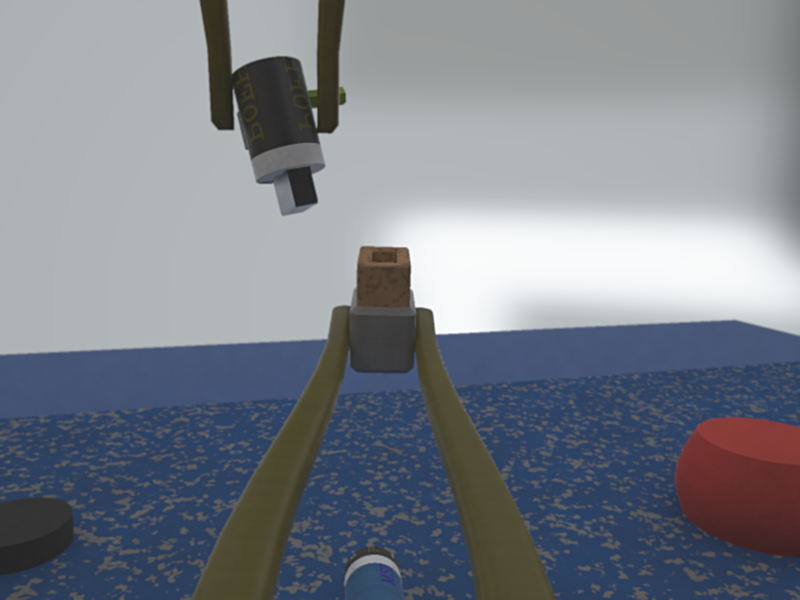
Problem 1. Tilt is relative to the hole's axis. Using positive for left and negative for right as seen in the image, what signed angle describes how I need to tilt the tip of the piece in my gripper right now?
14°

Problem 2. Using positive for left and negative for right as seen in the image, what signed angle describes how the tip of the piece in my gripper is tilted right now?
-14°

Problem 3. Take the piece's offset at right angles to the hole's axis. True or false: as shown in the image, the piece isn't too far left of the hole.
False

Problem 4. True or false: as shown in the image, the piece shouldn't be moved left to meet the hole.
True

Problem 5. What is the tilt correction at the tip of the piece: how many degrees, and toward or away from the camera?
15° away from the camera

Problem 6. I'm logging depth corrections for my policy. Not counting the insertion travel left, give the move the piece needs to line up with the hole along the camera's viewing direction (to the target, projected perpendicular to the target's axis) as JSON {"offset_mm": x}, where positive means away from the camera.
{"offset_mm": -7.9}
